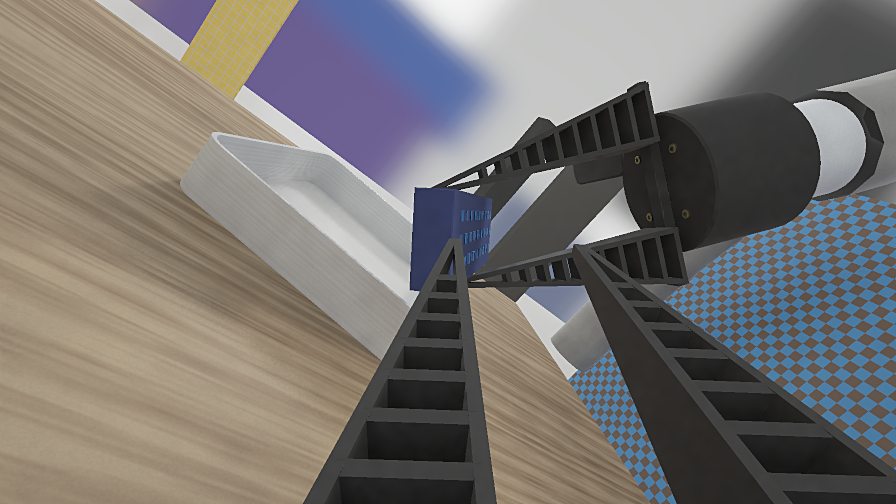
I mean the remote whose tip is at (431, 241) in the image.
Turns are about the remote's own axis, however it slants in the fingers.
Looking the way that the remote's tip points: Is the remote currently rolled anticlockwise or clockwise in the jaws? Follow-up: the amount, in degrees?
anticlockwise, 17°
